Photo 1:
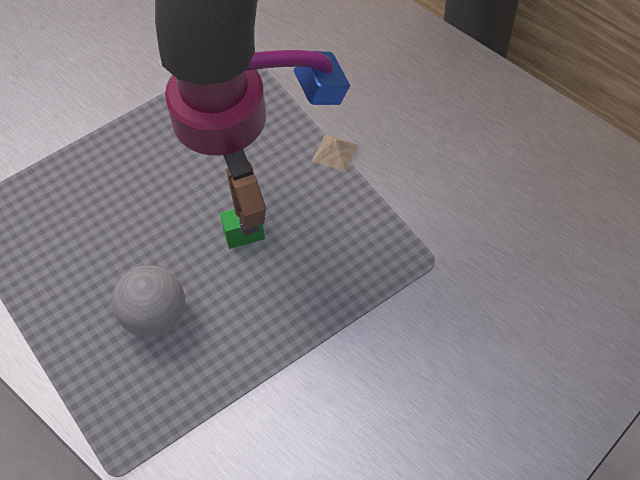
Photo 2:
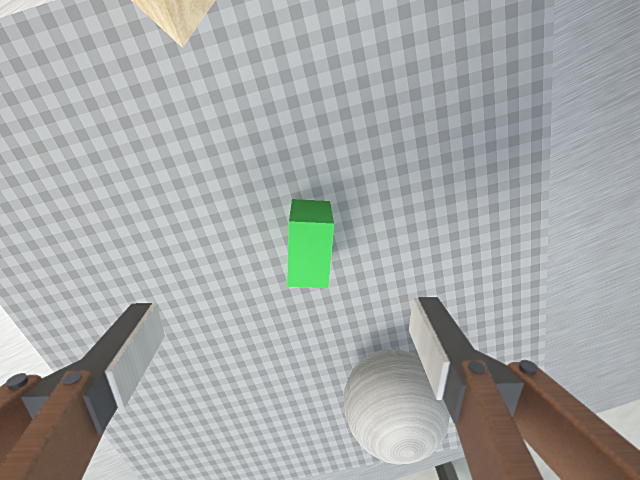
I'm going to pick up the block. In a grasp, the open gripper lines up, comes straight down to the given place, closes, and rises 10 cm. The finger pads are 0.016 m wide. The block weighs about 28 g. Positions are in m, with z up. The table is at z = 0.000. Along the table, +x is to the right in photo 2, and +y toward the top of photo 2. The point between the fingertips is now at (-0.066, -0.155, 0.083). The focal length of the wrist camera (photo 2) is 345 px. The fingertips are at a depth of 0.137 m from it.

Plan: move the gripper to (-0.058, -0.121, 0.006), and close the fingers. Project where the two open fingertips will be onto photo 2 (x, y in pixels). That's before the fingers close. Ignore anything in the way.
(217, 181) and (394, 179)

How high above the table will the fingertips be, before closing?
0.006 m

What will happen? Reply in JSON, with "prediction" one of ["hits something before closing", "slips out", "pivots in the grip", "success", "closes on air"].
{"prediction": "closes on air"}
